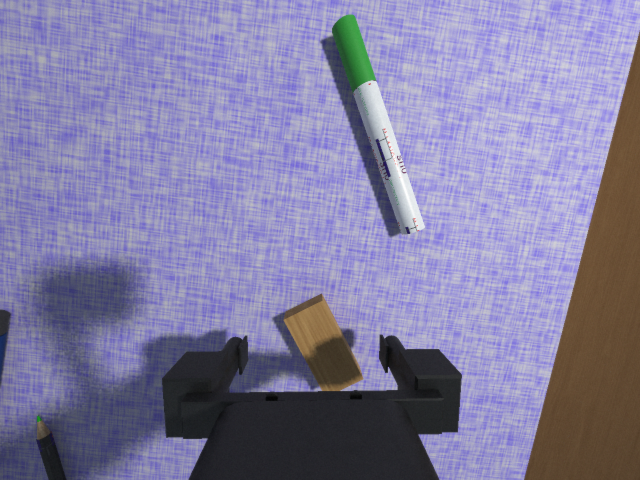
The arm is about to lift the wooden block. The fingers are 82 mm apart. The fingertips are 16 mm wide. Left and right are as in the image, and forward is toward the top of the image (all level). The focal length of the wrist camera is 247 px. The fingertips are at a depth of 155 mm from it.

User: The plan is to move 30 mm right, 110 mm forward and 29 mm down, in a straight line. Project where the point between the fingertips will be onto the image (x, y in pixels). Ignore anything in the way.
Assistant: (357, 174)

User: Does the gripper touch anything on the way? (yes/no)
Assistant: yes
